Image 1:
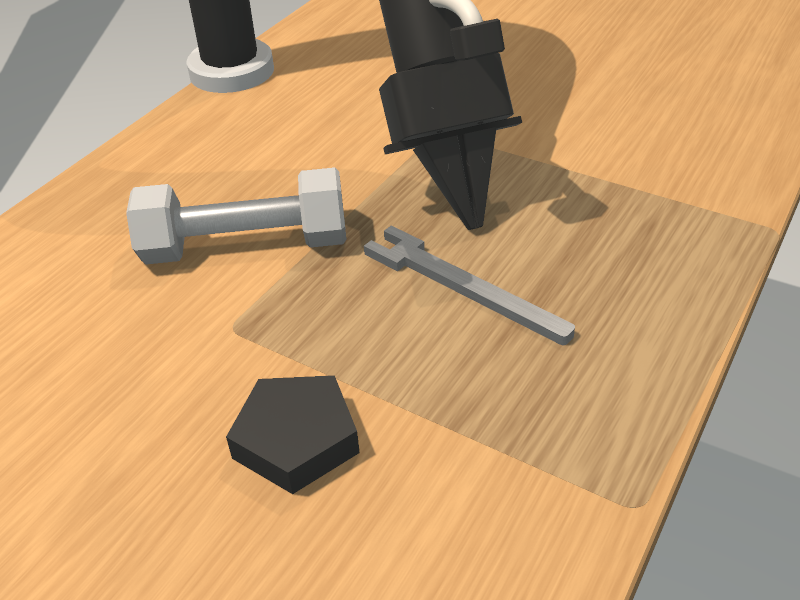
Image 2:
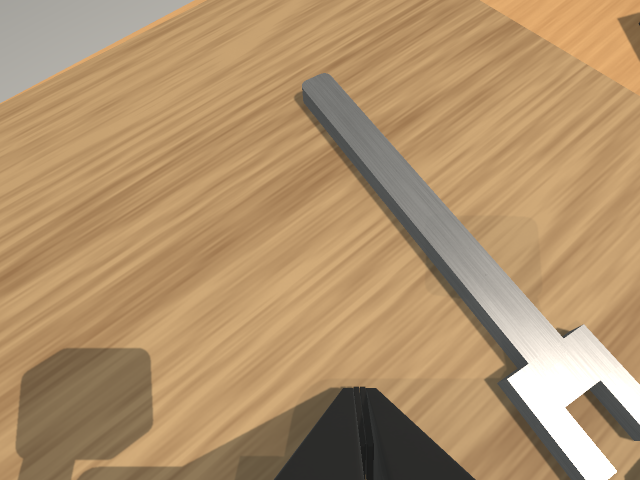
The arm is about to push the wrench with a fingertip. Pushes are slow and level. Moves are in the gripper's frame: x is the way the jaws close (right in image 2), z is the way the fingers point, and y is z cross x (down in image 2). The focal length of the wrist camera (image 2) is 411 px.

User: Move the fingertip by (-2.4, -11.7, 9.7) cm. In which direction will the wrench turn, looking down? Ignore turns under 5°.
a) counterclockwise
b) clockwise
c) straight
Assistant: c

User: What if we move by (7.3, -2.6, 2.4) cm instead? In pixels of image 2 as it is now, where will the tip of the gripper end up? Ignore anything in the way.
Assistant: (558, 297)

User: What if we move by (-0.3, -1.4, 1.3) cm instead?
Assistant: (348, 343)
